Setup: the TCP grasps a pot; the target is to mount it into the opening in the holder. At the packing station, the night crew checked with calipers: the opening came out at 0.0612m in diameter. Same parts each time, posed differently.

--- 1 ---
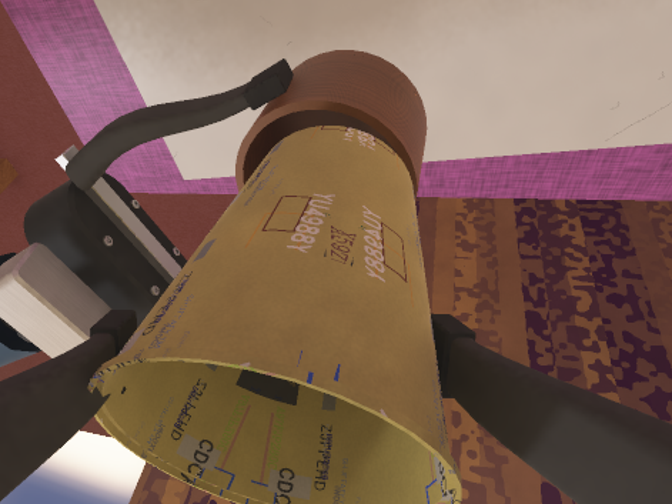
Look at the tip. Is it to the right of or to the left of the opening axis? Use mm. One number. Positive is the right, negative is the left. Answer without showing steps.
+4.6

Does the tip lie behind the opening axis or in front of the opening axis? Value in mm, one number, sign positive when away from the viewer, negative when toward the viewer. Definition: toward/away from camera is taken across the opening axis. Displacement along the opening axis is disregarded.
-3.9

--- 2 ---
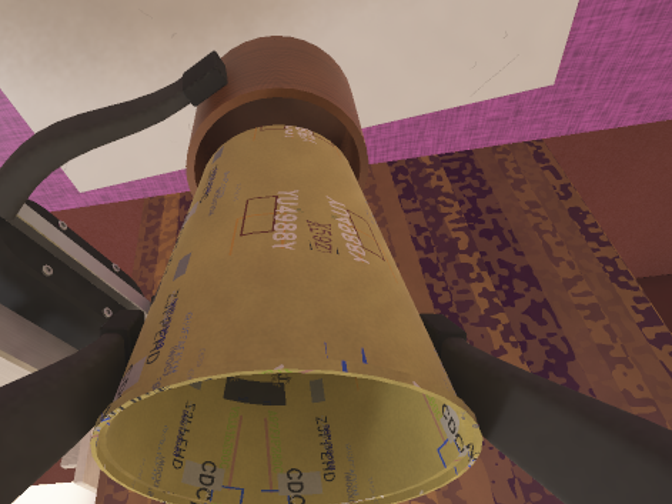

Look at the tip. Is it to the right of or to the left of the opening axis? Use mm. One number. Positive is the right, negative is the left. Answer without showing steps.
0.0

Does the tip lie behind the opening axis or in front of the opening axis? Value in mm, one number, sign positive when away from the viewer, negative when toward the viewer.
0.0

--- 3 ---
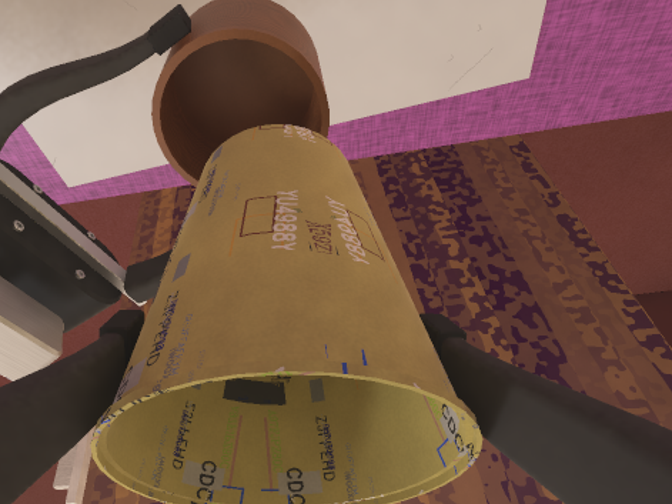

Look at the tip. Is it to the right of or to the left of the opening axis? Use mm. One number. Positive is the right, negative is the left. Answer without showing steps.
+13.6

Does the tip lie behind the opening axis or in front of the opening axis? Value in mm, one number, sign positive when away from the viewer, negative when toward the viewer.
+11.0

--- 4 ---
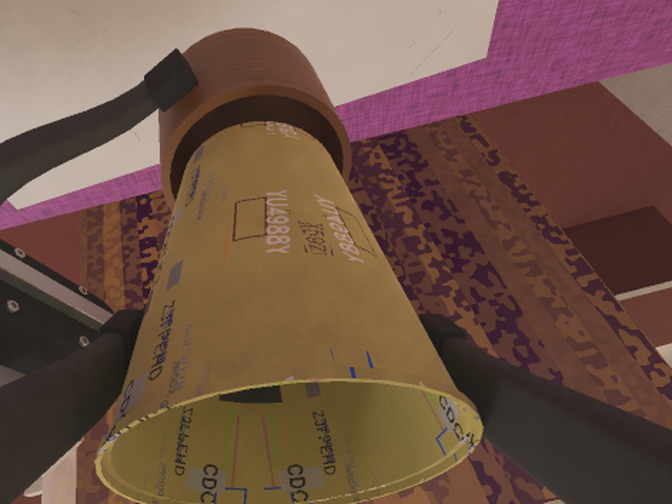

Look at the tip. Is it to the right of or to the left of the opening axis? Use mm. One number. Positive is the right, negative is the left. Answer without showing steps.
-0.7

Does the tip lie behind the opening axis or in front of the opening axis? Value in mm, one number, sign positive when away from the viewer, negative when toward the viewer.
+2.8
